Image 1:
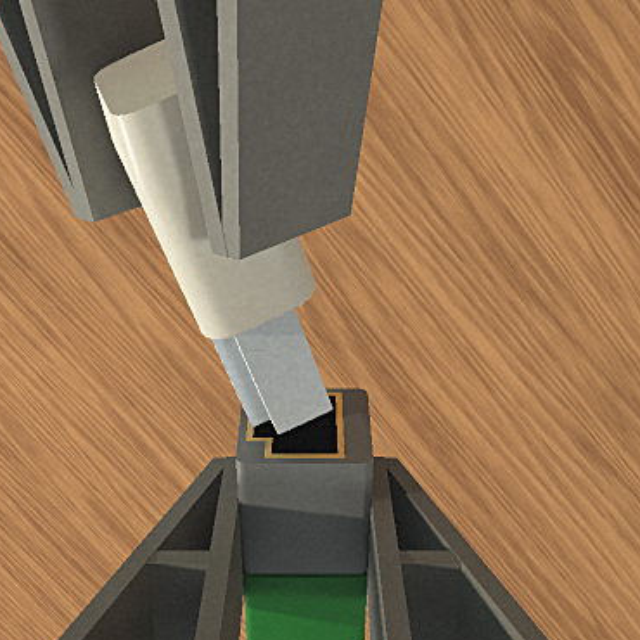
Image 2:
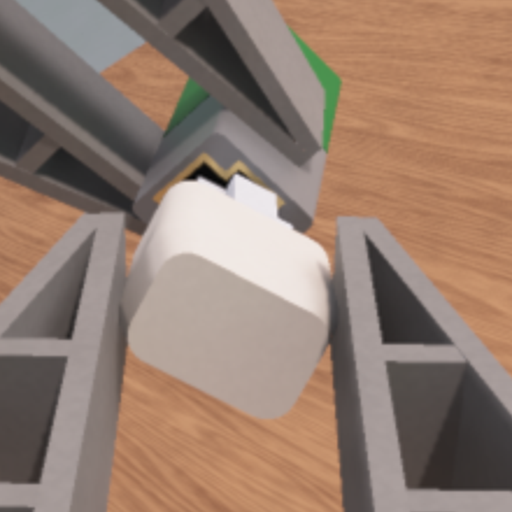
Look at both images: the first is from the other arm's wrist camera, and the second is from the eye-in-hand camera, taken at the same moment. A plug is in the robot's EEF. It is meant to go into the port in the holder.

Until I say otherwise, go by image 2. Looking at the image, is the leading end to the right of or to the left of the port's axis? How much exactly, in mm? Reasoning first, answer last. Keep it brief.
Leading end at x=231, y=226, port at x=222, y=215
Gap along the axis ≈ 3.1 mm
Pushed straight in, it lands at x=236, y=212
Its miss has a component of 12.6 px to the right
Scale that way ≈ 8.81 px/mm
Offset = 12.6 / 8.81 = 1.4 mm
So: 1.4 mm right
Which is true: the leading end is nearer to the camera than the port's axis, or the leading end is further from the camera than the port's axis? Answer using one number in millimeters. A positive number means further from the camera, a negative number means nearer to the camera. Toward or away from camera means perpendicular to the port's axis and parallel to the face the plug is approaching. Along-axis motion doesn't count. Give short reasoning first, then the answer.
Image 2: leading end at x=231, y=226, port at x=222, y=215
Image 1: leading end at x=291, y=396, port at x=304, y=423
Let g be the gap along the axis, d the offset away from image 2's camera, and s the offset to the right in image 2
s ≈ 1.4 mm
In image 2 it looks 0.9 mm out along the axis: 0.53 g + 0.85 d - 0.01 s = 0.9
In image 1 it looks 3.1 mm out along the axis: 0.84 g + 0.26 d + 0.48 s = 3.1
Solving: g = 3.2 mm, d = -0.9 mm
So: -0.9
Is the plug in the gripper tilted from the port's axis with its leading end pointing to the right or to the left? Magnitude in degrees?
3° left
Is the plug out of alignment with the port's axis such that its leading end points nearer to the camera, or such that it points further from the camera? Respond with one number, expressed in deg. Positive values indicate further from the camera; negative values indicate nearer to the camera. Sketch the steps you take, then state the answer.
If it were straight, the plug would be seen about 32° from end-on
It's seen about 14° from end-on
Its rear end leans 32 - 14 = 18° nearer to the camera, so its leading end points further from the camera
So: 18
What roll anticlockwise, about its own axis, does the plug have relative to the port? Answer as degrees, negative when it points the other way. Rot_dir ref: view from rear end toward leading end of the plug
17
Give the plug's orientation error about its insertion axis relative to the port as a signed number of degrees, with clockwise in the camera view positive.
-17°
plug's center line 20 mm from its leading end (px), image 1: x=228, y=243
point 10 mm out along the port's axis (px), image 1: x=304, y=346
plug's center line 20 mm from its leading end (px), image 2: x=230, y=278
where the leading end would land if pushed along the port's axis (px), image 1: x=291, y=420
